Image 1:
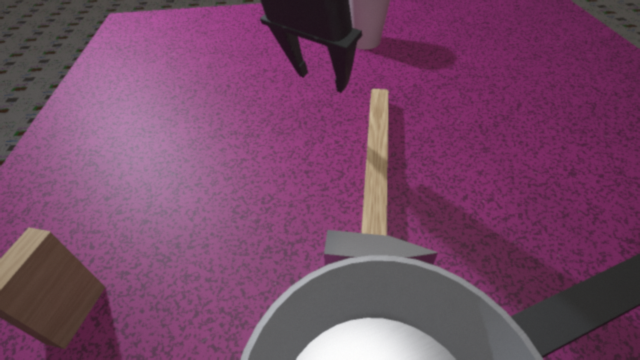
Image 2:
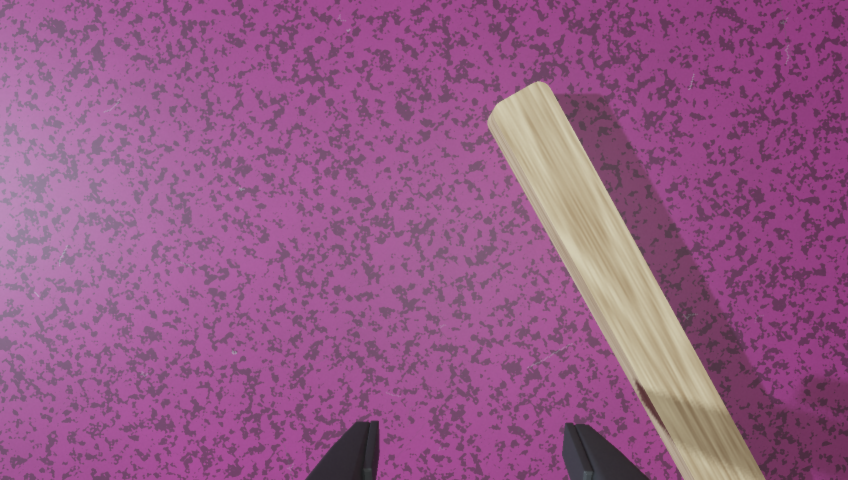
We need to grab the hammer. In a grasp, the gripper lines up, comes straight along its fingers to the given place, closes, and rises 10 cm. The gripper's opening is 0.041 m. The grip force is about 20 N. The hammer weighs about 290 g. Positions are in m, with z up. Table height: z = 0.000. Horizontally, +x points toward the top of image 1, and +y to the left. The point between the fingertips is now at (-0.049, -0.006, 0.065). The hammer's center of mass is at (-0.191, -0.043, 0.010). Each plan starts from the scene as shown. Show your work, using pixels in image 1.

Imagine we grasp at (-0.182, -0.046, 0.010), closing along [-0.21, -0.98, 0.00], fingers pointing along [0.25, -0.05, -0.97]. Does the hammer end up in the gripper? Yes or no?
Open fingertips: (348, 223) and (398, 231)
Their height above the table: 0.010 m
Way in: clear.
The fingers overlap it by 0.008 m from their tips.
Width at the pads: 0.019 m
Once gripped, the pads press on it head-on.
Weight: about 290 g
Center of mass: (370, 236)
The pads can hold that.
Answer: Yes

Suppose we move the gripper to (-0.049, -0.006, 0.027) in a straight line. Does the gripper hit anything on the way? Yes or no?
Path of the gripper's tip: (322, 82) to (323, 113)
Height above the table: 0.065 m to 0.027 m
Nothing is in the way.
Answer: No
